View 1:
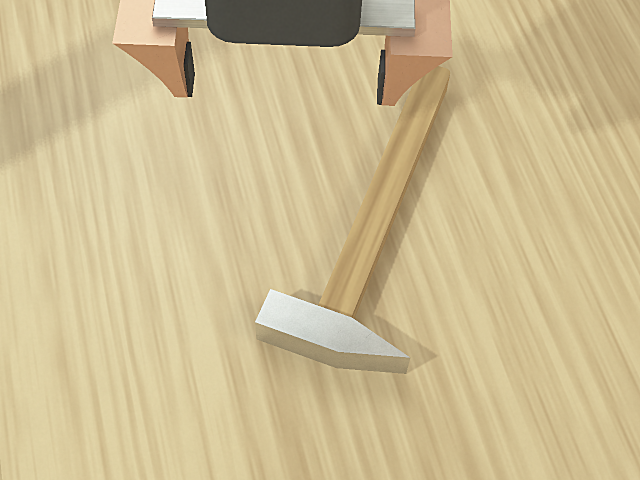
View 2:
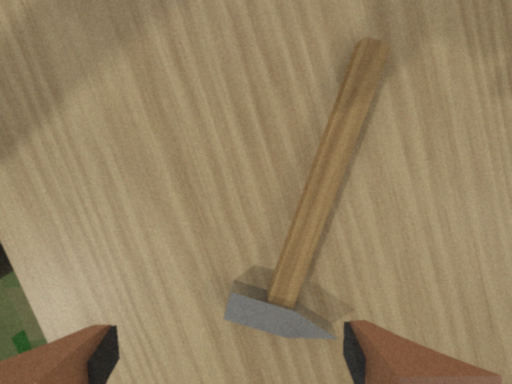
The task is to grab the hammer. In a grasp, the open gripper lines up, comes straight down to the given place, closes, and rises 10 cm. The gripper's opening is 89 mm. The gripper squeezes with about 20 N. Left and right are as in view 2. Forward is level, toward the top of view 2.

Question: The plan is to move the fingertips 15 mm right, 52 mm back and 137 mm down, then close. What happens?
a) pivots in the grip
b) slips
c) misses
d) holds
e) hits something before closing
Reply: d

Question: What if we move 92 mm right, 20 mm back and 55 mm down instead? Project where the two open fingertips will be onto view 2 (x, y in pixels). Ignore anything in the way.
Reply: (324, 316) and (485, 313)

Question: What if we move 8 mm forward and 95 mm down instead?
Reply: (169, 245) and (309, 243)
